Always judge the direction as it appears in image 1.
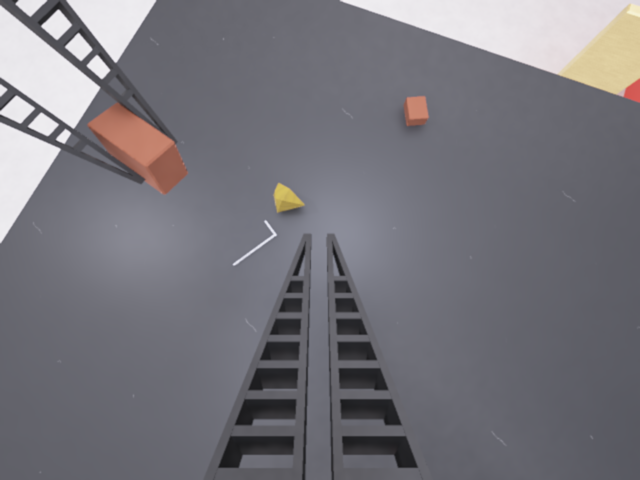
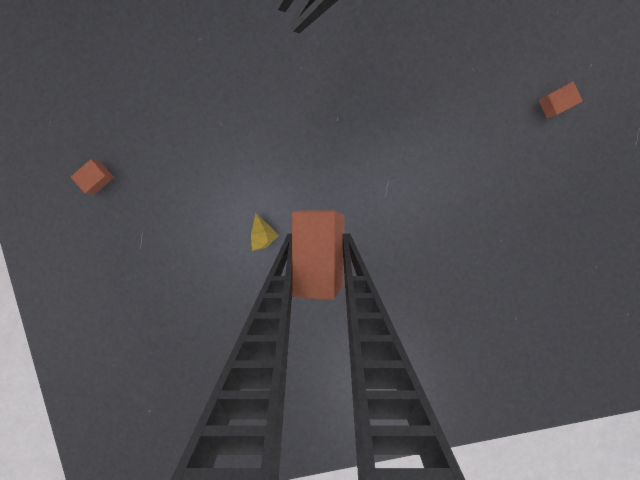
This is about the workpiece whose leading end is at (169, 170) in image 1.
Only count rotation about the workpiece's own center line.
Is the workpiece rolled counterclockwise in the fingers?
No

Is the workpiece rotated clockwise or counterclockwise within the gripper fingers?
Clockwise
